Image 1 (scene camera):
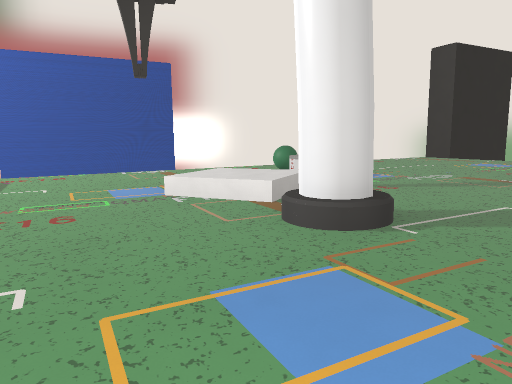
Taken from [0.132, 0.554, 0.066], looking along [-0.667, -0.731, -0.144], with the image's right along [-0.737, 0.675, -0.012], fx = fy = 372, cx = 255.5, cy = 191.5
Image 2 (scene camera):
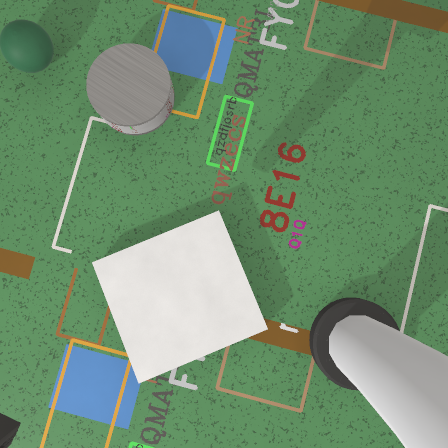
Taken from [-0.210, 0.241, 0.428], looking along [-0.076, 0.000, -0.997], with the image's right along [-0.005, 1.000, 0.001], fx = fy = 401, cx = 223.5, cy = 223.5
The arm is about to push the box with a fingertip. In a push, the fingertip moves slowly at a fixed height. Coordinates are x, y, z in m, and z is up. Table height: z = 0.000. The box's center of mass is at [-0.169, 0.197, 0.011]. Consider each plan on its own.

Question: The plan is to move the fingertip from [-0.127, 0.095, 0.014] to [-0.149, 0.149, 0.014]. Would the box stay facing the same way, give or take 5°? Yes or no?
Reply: Yes

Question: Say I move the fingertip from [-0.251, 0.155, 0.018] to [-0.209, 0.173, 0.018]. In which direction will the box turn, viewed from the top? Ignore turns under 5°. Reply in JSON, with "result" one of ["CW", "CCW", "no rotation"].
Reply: {"result": "no rotation"}

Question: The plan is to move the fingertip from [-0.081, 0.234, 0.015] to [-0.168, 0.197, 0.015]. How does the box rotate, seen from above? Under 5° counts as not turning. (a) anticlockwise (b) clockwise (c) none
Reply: c

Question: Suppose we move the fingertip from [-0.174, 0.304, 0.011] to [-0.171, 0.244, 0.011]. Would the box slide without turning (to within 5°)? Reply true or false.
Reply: true

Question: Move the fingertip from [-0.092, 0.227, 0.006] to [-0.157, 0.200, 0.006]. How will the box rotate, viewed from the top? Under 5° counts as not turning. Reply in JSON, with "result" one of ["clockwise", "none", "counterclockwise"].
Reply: {"result": "none"}
